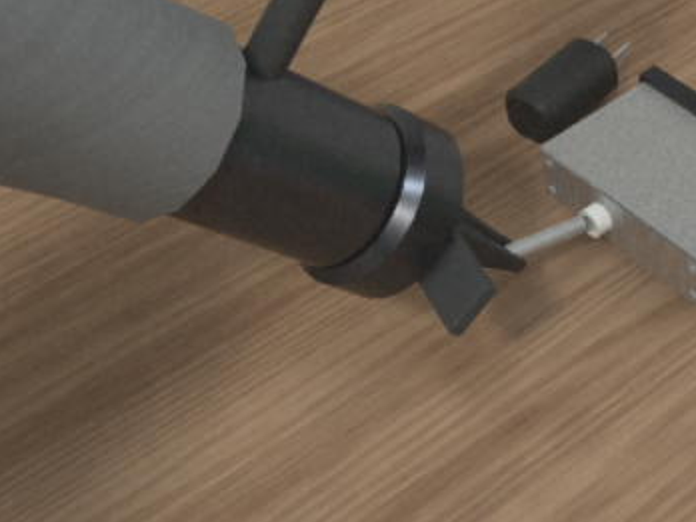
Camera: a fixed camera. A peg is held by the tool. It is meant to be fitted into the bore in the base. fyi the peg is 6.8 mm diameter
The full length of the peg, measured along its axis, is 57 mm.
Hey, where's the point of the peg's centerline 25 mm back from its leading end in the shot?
(525, 247)

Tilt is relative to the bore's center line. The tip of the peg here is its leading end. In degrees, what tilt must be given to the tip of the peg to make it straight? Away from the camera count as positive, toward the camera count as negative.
+8.9°

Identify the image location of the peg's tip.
(585, 222)

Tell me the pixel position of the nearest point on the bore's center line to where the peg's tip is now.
(587, 225)

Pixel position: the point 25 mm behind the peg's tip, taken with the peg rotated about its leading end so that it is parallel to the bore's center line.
(534, 256)

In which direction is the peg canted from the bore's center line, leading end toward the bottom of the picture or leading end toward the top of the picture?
down

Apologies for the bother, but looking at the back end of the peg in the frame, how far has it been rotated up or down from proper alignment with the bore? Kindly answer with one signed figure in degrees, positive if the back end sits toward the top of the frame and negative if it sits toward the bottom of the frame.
+11.0°

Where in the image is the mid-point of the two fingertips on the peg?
(515, 256)

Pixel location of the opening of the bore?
(589, 224)

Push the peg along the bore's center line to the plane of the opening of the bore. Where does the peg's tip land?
(587, 221)
